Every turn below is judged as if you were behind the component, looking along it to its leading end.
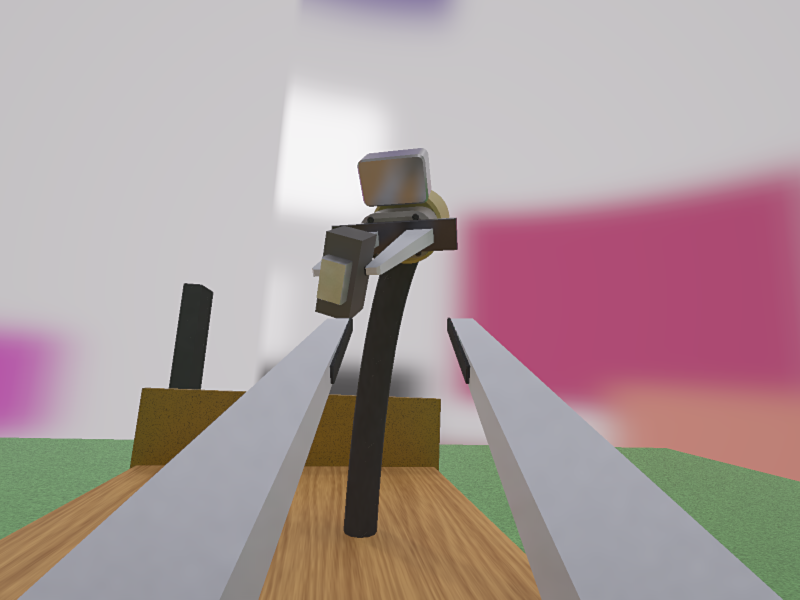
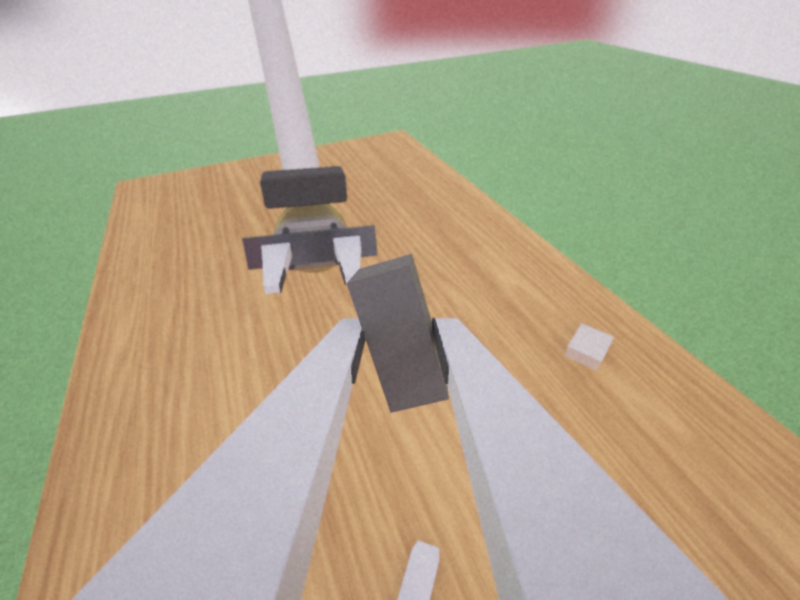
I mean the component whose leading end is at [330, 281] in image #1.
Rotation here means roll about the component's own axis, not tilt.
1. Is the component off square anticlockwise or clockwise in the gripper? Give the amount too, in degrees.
16.7° anticlockwise
